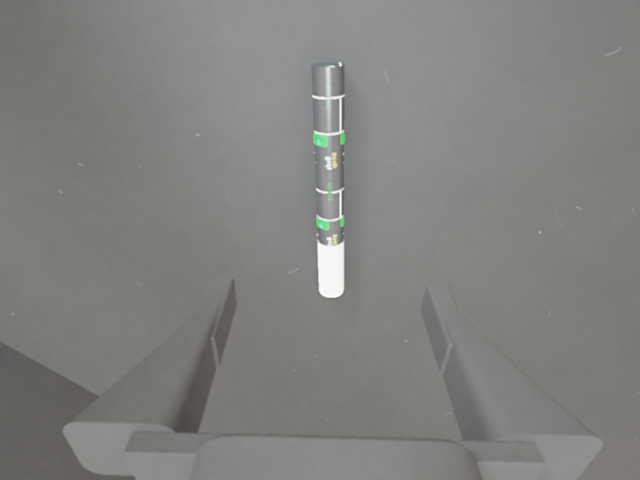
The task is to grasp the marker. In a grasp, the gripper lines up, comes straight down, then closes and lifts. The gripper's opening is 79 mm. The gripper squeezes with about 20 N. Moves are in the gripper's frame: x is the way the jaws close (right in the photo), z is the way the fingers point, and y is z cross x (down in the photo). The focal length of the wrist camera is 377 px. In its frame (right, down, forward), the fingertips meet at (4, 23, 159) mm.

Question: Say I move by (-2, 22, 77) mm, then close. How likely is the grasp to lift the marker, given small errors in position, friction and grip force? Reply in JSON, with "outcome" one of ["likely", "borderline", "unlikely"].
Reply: {"outcome": "likely"}
